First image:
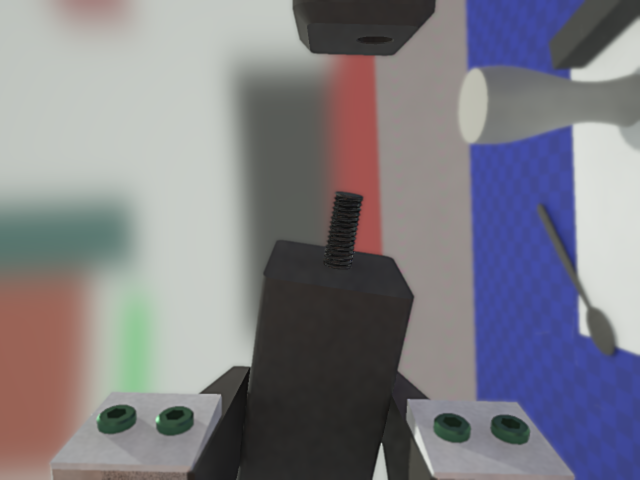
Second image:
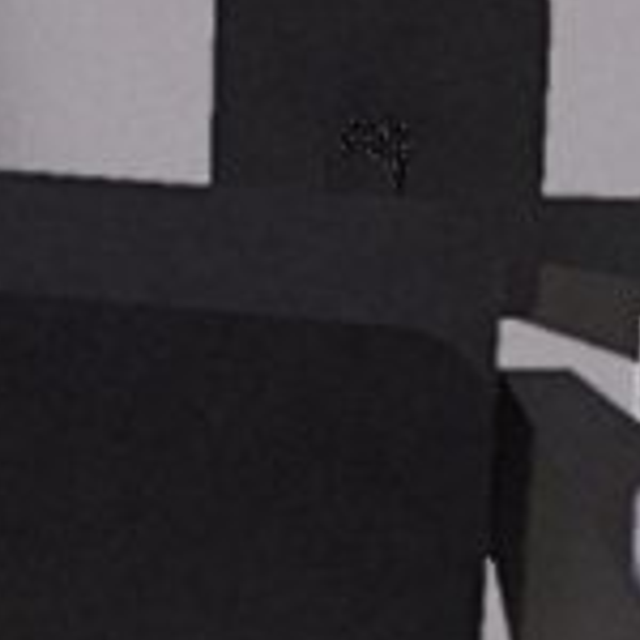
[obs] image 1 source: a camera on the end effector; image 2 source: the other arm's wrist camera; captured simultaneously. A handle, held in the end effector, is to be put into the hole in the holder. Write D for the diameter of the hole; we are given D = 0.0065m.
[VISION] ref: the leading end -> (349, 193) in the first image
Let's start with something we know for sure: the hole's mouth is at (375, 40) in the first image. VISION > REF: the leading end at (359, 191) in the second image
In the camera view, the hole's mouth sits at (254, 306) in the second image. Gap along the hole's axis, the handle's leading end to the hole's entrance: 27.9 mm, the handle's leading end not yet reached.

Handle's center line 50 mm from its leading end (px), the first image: (310, 419)
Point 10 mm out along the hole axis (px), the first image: (372, 97)
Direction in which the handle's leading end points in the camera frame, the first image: [0.16, -0.96, -0.24]
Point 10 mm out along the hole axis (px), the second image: (279, 237)
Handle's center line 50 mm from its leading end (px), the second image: (403, 64)
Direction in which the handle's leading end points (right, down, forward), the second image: [-0.19, 0.11, -0.98]
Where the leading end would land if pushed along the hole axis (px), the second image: (309, 370)
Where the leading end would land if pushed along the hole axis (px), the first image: (356, 35)
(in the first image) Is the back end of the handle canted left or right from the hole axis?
Left
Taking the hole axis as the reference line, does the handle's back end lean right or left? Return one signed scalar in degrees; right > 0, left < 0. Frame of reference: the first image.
-7
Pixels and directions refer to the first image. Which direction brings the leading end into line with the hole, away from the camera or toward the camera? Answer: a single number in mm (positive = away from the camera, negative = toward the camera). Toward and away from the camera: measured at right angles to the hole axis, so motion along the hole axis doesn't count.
3.6
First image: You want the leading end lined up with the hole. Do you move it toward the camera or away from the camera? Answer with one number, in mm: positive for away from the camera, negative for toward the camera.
3.6
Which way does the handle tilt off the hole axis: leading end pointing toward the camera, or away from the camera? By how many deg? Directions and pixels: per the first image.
0°
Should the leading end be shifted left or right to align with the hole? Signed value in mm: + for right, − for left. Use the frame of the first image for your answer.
3.4
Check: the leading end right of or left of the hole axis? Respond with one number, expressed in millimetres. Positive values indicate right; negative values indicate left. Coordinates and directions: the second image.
4.2
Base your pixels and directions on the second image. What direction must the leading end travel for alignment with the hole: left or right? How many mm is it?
Left, 4.2 mm
